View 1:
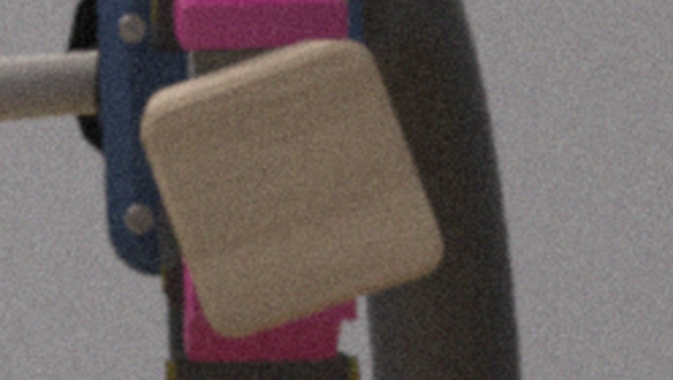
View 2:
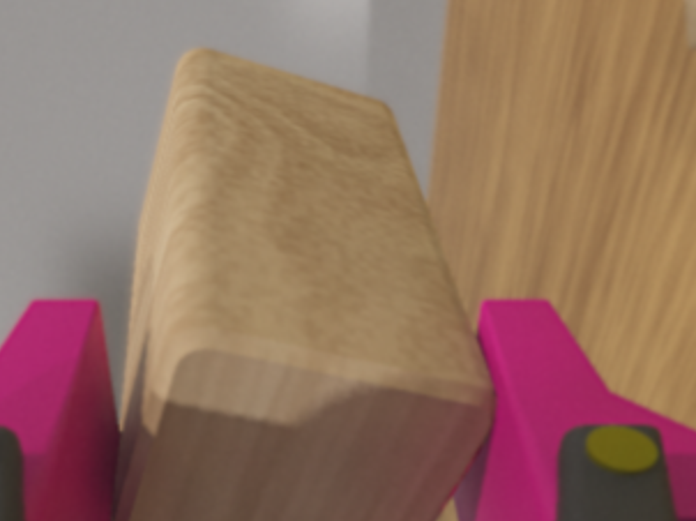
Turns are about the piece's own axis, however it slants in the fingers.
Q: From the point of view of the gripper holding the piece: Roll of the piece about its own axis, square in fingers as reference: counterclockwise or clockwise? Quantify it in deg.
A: Clockwise, 18.0°

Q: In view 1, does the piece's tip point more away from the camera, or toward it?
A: Toward

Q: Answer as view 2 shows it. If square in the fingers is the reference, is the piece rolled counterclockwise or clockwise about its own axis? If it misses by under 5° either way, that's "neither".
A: Clockwise
